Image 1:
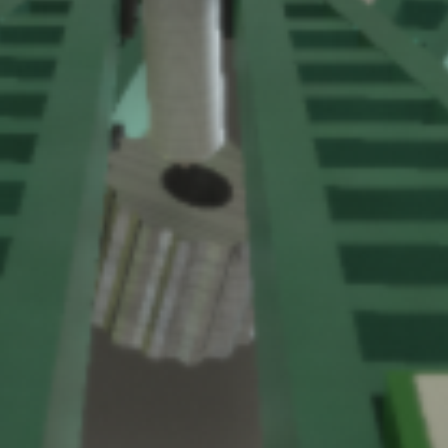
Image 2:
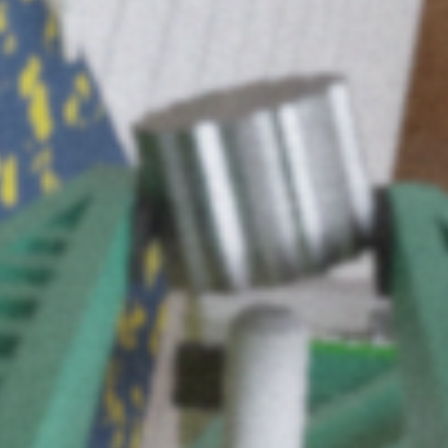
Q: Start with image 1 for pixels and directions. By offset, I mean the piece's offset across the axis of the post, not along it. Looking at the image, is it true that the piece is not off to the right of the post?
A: No

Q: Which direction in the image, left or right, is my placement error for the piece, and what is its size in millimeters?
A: Right, 0.7 mm

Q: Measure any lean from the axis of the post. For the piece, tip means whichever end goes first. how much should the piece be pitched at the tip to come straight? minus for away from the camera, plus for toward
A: -4°

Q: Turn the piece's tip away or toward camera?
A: away

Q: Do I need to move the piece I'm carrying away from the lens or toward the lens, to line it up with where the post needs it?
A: I need to move it toward the lens.

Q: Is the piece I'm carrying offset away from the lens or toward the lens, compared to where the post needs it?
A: It's offset away from the lens.

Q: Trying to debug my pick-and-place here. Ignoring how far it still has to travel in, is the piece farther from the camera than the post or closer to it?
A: Farther

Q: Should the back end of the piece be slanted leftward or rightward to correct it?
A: It should be slanted rightward.

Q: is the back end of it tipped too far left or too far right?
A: left
